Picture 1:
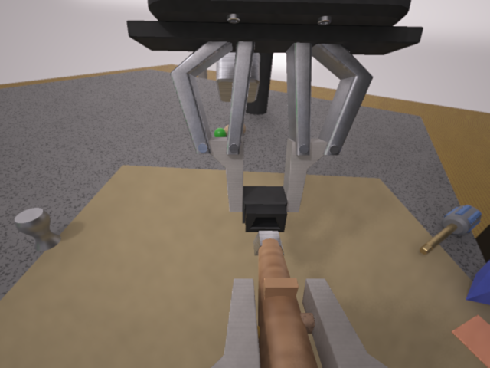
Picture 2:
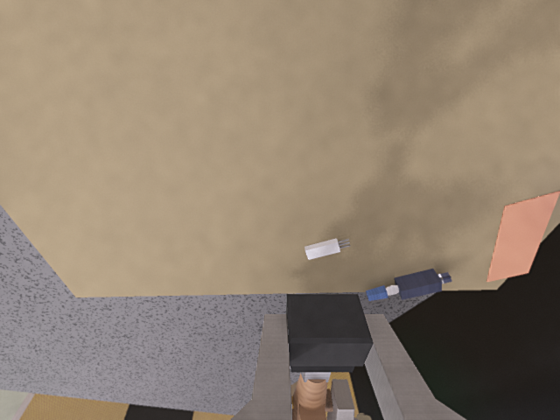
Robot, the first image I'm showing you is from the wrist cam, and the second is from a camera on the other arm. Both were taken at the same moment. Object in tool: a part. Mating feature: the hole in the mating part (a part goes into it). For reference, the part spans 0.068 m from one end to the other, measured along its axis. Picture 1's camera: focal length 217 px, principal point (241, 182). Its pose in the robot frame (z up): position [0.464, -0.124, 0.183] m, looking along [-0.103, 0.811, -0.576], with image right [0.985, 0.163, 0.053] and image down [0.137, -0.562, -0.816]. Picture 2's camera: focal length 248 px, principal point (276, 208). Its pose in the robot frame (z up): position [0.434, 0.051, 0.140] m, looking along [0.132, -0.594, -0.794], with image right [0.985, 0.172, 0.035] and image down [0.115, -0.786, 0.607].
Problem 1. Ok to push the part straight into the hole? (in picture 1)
Yes. It's lined up and straight, so slide it straight in.
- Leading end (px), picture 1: (267, 235)
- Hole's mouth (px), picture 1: (265, 223)
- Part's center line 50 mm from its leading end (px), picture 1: (286, 360)
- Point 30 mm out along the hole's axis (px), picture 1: (273, 274)
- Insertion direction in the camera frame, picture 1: [-0.01, -0.55, 0.84]
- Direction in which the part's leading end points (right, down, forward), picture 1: [-0.01, -0.55, 0.84]
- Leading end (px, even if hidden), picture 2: (317, 362)
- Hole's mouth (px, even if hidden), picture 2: (318, 351)
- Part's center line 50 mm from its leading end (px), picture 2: (307, 407)
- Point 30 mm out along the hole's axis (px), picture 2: (312, 384)
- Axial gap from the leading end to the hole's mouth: 8.6 mm
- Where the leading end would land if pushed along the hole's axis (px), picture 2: (319, 351)
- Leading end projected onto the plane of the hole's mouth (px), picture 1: (266, 223)
